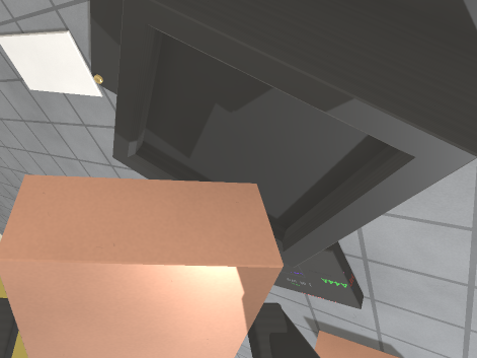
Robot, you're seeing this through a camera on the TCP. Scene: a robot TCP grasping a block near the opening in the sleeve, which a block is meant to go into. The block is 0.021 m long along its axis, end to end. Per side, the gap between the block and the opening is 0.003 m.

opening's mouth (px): (226, 157)
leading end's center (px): (137, 245)
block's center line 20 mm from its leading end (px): (135, 322)
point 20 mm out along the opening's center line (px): (195, 213)
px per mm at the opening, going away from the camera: 2.0
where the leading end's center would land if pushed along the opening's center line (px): (188, 164)
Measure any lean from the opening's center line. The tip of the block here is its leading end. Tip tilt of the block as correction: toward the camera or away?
As correction, the tip should be tilted 20° toward the camera.
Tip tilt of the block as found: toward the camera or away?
As found, the tip is tilted 20° away from the camera.
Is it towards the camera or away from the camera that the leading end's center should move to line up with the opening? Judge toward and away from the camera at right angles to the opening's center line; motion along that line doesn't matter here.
towards
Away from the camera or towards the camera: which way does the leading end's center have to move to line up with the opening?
towards
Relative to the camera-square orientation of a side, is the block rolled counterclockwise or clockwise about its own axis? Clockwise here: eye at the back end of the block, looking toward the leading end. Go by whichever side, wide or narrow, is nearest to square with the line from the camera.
clockwise
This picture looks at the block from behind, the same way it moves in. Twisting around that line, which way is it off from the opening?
Counterclockwise.
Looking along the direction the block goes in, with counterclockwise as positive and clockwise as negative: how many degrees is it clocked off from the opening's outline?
7°
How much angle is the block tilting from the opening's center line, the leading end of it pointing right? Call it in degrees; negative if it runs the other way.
-28
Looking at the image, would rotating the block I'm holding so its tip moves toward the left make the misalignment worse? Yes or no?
Yes
